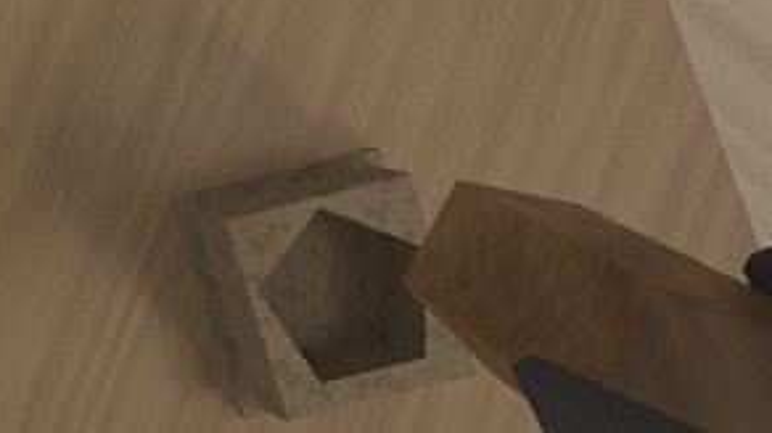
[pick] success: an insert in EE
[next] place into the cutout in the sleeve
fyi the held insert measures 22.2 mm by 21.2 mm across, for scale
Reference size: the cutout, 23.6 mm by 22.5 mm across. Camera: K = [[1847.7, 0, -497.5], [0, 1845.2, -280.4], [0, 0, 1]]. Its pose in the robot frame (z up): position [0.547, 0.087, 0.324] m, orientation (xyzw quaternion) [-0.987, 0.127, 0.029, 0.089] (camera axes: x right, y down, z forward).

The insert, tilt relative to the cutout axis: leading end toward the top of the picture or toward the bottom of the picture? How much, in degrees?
Up, 8°

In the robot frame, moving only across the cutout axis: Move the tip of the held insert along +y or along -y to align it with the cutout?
-y

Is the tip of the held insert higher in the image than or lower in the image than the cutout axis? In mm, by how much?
Higher, 9.2 mm

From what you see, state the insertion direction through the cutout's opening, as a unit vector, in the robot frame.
[0.00, 0.00, -1.00]

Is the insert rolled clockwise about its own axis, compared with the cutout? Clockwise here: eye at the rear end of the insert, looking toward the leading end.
No

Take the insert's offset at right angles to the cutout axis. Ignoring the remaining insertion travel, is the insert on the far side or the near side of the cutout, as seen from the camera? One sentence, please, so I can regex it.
It is on the far side.

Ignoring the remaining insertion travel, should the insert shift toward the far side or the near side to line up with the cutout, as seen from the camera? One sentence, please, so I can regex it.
It should shift toward the near side.
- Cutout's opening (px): (349, 296)
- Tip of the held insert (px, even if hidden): (500, 268)
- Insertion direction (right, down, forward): [0.08, 0.17, 0.98]
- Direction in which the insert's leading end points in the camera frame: [0.12, 0.04, 0.99]
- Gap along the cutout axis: 38.3 mm
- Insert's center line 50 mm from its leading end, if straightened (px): (747, 336)
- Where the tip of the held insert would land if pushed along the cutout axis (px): (375, 234)
